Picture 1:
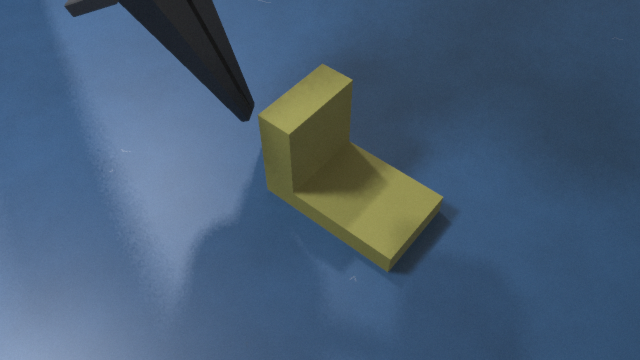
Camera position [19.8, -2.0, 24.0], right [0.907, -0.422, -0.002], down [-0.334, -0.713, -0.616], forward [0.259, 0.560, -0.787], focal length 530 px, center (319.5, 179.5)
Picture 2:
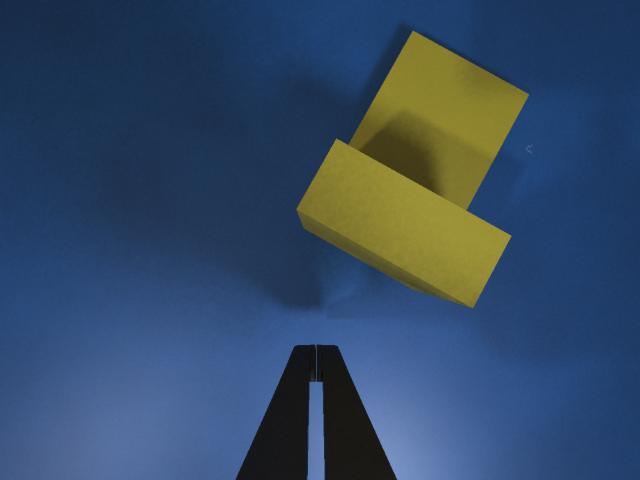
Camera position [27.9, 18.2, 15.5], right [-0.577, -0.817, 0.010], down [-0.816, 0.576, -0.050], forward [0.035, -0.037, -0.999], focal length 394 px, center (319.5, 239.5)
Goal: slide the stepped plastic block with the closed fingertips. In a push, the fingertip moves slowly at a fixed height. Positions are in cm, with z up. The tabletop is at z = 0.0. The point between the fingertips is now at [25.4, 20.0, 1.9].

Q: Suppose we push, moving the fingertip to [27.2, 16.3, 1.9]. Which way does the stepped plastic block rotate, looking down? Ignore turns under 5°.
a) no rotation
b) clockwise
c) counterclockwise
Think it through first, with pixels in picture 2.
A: The push goes from [316, 349] to [373, 243].
In picture 2, it goes mostly up.
The center of mass is at [402, 190].
The push's line passes through the center of mass.
Pushing up, through the center of mass, slides it with almost no turn.
Answer: a

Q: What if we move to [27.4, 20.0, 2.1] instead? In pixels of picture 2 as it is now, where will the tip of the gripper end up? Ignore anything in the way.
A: [281, 301]
